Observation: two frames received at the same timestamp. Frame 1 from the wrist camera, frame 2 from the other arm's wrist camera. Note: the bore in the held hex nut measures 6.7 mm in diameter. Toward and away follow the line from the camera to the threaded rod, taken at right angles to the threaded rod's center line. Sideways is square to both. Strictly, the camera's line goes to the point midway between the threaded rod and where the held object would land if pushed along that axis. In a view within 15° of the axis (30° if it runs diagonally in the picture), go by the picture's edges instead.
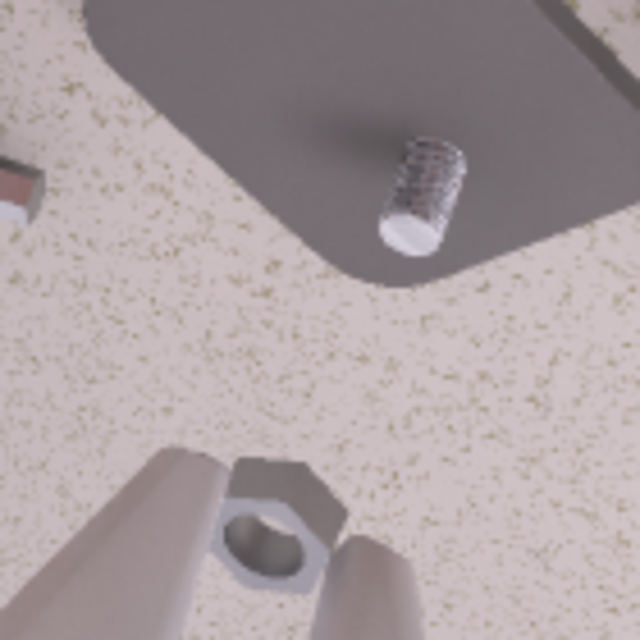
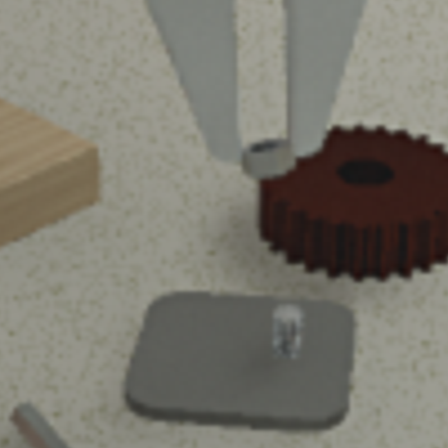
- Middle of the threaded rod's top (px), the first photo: (408, 236)
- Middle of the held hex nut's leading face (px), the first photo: (285, 503)
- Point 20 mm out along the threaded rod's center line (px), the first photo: (347, 413)
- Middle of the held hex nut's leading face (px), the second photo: (269, 170)
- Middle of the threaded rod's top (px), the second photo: (288, 312)
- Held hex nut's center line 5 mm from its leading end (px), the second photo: (264, 146)
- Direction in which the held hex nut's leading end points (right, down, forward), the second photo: [0.21, 0.91, 0.37]
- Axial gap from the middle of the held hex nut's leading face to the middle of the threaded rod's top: 32.5 mm
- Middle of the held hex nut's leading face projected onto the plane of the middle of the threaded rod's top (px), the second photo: (268, 305)
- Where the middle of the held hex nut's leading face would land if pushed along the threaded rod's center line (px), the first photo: (392, 199)
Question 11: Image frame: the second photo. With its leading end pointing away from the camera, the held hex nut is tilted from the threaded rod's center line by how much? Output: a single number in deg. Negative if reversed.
-11.1
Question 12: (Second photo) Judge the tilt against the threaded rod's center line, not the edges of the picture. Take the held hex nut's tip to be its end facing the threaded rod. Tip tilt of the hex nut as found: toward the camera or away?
As found, the tip is tilted 11.1° toward the camera.
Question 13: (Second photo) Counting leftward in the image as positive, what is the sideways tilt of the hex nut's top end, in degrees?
11.8°
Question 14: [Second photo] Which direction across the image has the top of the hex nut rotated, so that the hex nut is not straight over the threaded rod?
Left
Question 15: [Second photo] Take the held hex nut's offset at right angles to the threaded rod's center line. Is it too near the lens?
No
